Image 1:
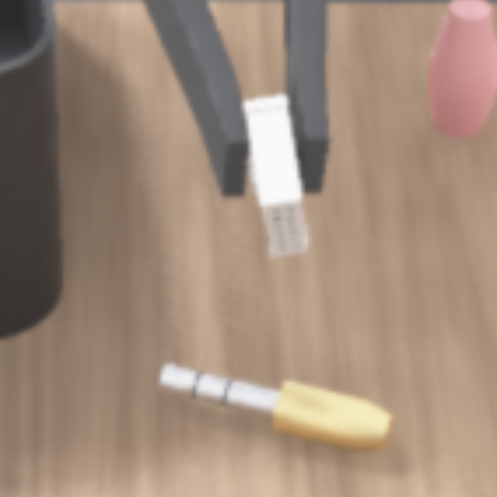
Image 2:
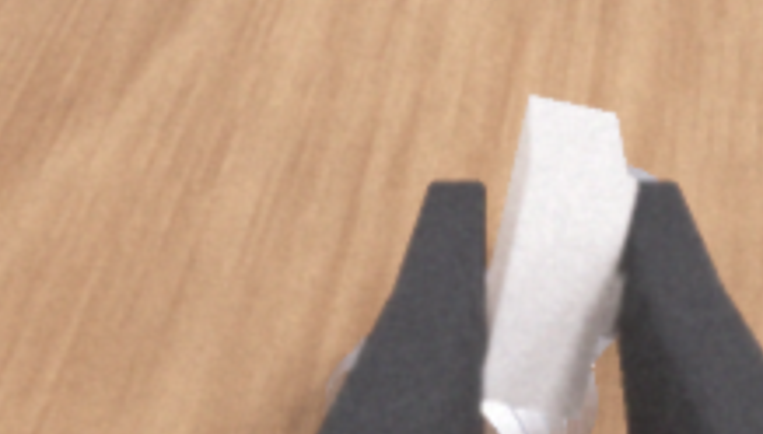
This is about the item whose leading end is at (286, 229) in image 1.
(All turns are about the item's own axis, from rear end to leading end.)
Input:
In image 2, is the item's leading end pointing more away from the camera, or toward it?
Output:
away
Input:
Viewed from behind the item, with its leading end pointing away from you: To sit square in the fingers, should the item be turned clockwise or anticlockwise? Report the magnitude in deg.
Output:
anticlockwise, 12°
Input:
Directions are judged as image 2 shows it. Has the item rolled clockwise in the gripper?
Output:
yes
